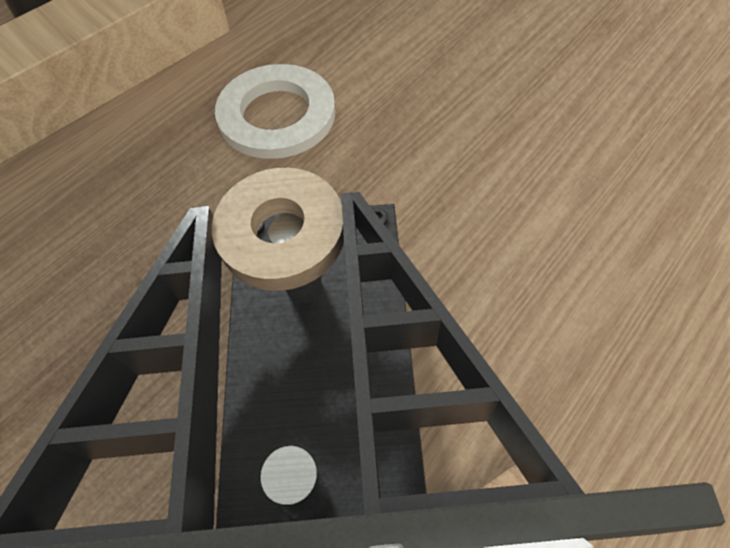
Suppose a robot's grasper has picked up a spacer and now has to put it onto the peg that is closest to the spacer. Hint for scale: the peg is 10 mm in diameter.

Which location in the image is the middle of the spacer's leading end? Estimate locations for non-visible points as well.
(282, 234)
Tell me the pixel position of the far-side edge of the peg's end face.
(285, 213)
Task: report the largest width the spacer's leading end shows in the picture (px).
127 px
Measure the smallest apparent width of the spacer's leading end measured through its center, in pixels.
105 px
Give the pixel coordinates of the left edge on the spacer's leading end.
(220, 251)
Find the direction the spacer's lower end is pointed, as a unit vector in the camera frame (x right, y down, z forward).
[0.05, 0.47, 0.88]
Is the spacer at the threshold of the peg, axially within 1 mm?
Yes
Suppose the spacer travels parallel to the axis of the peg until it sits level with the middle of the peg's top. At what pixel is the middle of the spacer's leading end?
(282, 236)
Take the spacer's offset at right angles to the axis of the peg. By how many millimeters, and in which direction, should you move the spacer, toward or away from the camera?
1.0 mm away from the camera
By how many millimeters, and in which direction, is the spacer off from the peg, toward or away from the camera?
1.0 mm toward the camera
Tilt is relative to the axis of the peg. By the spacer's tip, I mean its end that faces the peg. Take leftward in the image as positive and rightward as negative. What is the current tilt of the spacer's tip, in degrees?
-2°
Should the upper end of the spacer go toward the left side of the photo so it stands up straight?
No
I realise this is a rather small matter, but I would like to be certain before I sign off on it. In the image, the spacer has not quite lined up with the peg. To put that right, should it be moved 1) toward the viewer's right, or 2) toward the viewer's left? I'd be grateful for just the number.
1
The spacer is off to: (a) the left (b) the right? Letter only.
a
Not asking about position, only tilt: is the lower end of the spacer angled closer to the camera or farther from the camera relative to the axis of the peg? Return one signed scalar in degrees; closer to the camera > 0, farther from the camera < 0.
-1
